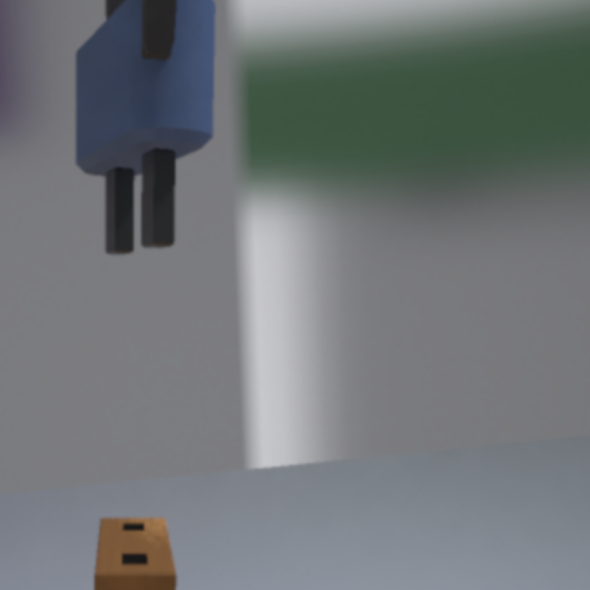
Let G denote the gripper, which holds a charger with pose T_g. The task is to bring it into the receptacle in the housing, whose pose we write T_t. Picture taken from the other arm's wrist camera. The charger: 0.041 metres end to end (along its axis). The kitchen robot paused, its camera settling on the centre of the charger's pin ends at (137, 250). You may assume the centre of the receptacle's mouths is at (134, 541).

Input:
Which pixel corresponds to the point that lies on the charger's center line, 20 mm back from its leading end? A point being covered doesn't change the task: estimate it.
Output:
(138, 141)
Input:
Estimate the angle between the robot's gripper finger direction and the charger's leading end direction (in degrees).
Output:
0.0
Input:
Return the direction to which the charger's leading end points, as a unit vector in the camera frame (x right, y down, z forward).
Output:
[-0.02, 0.99, 0.12]
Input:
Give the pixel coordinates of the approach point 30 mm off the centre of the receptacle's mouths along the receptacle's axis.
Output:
(135, 380)
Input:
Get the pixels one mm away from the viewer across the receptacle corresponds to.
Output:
1.4
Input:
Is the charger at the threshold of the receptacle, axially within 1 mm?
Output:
No
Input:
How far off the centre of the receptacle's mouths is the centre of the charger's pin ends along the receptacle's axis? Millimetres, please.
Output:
53.9 mm
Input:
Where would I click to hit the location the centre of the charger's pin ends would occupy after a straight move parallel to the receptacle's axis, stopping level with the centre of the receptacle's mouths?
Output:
(134, 529)
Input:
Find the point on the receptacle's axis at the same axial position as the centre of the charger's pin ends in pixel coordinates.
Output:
(137, 247)
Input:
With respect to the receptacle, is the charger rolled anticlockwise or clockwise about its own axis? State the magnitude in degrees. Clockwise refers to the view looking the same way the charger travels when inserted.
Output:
18.1° anticlockwise
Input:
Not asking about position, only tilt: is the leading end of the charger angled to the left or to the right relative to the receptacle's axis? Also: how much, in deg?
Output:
0.0°
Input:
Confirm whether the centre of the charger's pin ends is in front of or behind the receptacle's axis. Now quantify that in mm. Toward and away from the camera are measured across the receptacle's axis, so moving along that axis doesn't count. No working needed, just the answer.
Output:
9.0 mm behind
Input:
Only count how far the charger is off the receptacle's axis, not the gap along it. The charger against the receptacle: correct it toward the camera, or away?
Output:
toward the camera
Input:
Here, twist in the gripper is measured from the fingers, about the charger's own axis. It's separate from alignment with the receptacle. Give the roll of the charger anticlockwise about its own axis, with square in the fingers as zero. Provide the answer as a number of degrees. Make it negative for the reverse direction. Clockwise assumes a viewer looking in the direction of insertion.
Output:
+11.4
